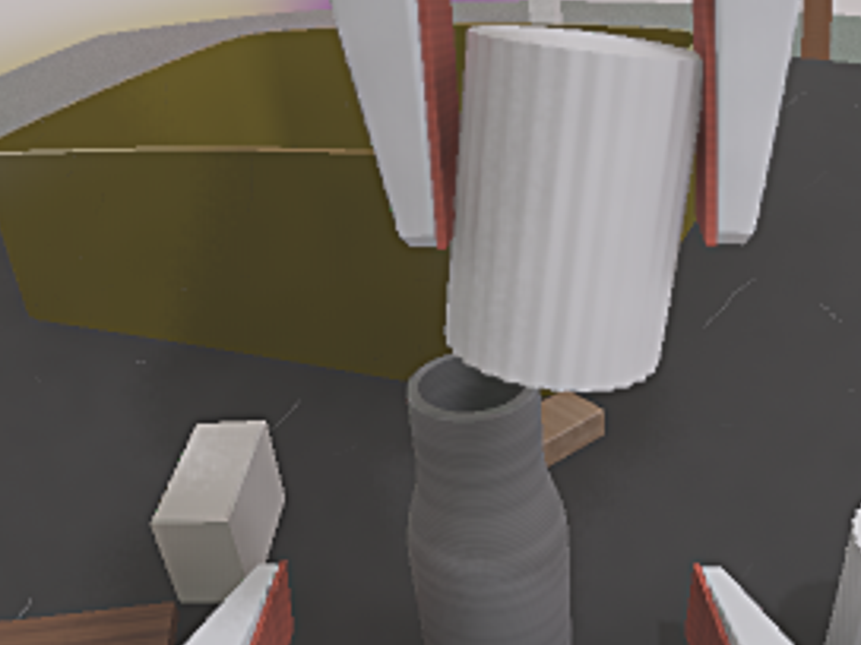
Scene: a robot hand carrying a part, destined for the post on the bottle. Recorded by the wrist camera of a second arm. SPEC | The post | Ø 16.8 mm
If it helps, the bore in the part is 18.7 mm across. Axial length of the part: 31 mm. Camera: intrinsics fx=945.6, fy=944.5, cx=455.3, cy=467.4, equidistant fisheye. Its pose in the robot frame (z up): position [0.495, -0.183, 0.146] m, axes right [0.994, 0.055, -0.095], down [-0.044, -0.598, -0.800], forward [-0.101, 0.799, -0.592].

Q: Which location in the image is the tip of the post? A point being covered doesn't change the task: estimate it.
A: (472, 382)
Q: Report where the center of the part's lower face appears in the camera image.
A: (552, 343)
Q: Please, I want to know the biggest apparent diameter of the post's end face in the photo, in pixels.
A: 134 px
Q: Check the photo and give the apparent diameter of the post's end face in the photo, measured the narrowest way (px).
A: 69 px
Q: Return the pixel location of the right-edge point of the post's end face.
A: (539, 377)
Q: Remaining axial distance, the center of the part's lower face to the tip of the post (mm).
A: 13.4 mm
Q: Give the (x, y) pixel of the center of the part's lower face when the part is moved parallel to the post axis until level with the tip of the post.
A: (557, 448)
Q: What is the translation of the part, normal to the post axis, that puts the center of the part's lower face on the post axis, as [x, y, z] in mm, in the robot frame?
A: [-10.1, 15.1, 0.0]
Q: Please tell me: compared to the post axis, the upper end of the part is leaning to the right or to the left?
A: right
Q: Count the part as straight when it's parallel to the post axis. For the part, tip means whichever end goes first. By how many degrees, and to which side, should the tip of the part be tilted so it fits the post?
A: 9° to the right
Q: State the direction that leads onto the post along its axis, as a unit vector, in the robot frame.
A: [0.00, 0.00, -1.00]
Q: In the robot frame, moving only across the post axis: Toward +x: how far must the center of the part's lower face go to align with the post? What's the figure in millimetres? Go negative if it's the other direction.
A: -10.1
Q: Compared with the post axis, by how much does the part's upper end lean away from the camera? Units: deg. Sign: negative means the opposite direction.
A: 5
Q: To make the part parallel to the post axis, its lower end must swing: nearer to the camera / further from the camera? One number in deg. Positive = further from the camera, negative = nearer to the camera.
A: 5
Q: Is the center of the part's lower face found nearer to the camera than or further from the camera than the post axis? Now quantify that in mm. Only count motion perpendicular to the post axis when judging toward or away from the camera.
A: nearer, 15.5 mm
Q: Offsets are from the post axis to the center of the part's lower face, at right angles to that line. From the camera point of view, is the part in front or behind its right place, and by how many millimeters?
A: In front, 15.5 mm
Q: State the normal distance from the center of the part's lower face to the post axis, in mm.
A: 18.1 mm
